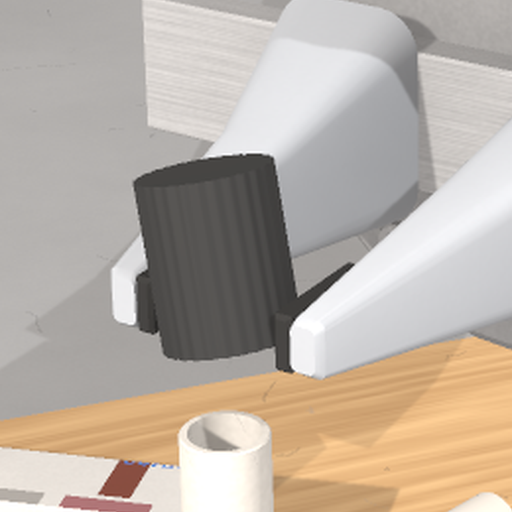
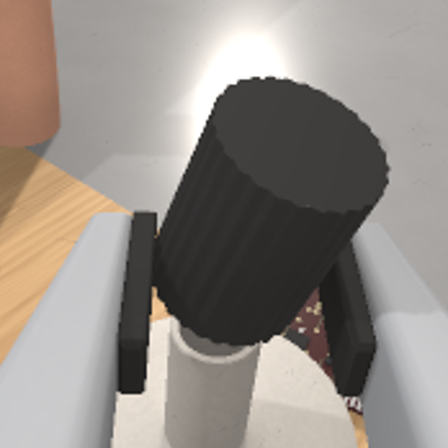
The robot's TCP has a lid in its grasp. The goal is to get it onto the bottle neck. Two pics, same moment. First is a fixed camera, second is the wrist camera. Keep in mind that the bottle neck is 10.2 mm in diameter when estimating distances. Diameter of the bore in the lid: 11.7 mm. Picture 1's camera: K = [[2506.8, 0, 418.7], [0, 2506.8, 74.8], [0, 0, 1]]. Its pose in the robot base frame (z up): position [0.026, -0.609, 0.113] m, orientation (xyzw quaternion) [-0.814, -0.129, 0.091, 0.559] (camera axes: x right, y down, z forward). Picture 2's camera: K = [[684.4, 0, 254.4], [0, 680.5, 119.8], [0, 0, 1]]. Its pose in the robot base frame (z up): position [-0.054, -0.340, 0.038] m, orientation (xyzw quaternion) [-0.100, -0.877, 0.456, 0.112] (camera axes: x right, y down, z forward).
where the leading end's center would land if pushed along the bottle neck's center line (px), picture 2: [218, 341]
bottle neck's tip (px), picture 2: [217, 324]
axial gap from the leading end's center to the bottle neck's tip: 10 mm
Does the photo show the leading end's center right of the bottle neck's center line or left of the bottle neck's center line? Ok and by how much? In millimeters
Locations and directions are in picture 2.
0 mm
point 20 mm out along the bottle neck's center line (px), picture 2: [233, 182]
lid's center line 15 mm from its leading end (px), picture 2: [284, 171]
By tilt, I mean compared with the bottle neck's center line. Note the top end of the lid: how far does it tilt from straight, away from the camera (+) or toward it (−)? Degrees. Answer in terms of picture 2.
-5°
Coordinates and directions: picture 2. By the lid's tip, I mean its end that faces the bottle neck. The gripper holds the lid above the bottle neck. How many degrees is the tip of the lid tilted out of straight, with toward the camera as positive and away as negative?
-5°
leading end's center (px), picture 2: [226, 274]
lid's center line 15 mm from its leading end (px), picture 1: [209, 206]
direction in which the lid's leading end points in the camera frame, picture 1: [0.16, 0.98, 0.14]
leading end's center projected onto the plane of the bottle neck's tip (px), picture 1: [235, 423]
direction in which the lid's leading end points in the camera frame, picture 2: [-0.35, 0.72, 0.60]
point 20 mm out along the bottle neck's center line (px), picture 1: [218, 266]
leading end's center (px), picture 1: [233, 340]
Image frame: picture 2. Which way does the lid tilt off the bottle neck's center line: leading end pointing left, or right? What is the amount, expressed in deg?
left, 15 degrees
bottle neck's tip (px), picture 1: [224, 432]
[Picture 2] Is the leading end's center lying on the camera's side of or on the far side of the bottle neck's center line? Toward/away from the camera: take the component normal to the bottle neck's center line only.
camera's side
